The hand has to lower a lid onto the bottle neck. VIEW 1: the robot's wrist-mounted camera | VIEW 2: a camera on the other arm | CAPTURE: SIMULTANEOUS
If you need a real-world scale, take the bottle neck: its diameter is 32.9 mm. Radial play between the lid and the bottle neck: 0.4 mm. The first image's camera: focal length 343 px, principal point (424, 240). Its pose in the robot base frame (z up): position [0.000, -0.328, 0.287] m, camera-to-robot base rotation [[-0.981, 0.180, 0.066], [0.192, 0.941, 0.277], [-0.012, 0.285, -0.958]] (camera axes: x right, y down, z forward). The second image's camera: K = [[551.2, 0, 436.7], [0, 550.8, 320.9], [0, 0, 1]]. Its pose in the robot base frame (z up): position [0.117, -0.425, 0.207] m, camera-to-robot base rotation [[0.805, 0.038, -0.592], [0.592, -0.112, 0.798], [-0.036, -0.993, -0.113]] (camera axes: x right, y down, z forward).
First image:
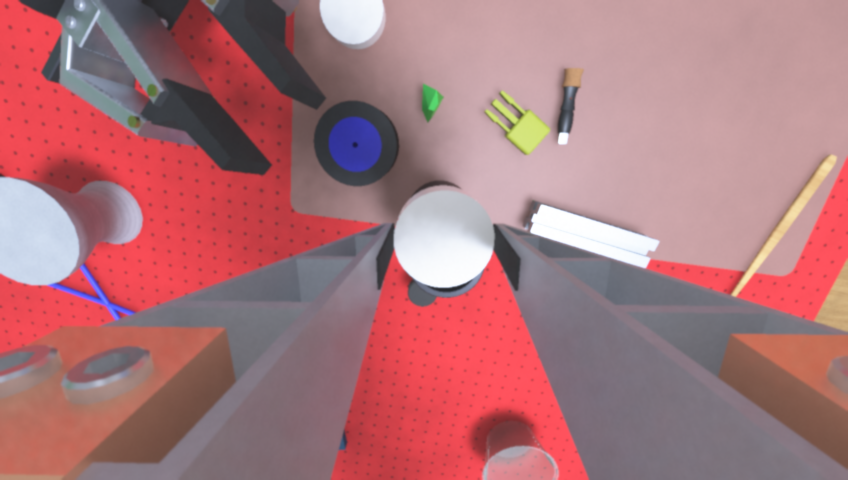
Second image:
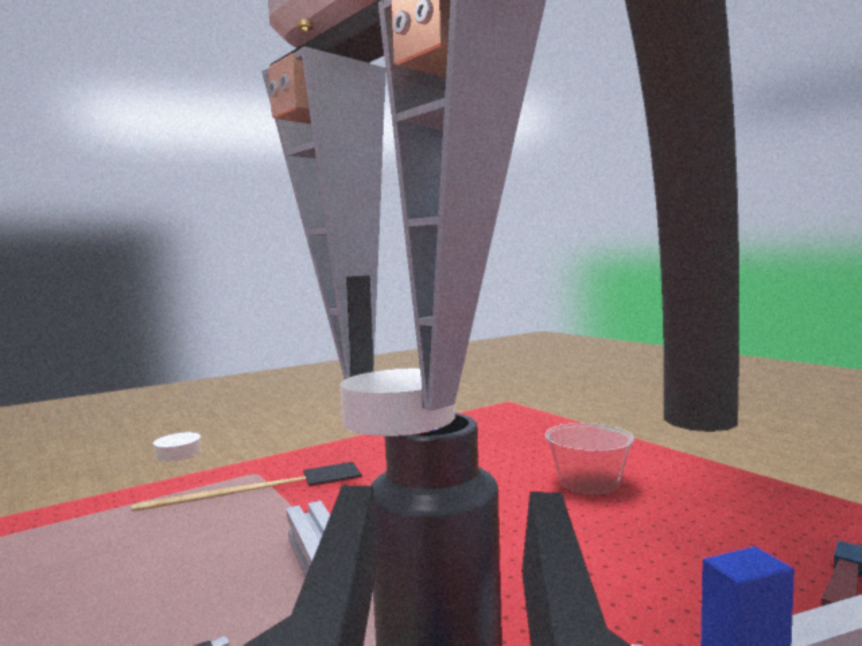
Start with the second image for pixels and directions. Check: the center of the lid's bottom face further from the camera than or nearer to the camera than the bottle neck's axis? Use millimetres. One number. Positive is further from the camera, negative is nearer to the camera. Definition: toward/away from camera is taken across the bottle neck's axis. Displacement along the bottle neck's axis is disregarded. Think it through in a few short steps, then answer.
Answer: The second image: leading end at (399, 419), bottle neck at (430, 423)
The first image: leading end at (442, 231), bottle neck at (446, 263)
Let g be the gap along the axis, d the offset away from the second image's camera, and s the offset to the right in the second image
s ≈ -10.6 mm
In the second image it looks 1.8 mm out along the axis: 0.96 g + 0.29 d + 0.01 s = 1.8
In the first image it looks 0.0 mm across the axis (right is positive): 0.66 d - 0.75 s = 0.0
Solving: g = 5.6 mm, d = -12.0 mm
Answer: -12.0
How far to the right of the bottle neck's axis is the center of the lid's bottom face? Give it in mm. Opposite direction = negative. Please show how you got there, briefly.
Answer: Leading end at (399, 419), bottle neck at (430, 423)
Gap along the axis ≈ 5.7 mm
Pushed straight on, it lands at (400, 435)
Its miss has a component of 31.2 px to the left
Scale that way ≈ 2.94 px/mm
Offset = 31.2 / 2.94 = 10.6 mm
Answer: -10.6
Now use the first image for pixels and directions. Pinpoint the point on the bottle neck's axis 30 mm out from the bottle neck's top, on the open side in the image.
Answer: (451, 294)
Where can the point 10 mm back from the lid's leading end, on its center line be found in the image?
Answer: (443, 238)
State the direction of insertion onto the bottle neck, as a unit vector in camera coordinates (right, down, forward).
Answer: [0.01, -0.28, 0.96]
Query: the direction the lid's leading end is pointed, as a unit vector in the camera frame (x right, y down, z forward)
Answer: [-0.01, -0.29, 0.96]
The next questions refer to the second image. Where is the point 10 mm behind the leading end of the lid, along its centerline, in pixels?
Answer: (397, 389)
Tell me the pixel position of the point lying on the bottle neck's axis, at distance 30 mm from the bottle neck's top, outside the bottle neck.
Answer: (427, 339)
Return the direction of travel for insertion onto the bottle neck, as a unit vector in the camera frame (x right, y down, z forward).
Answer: [0.04, 0.99, 0.11]
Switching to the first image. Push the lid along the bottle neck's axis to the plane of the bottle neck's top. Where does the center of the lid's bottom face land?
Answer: (441, 227)
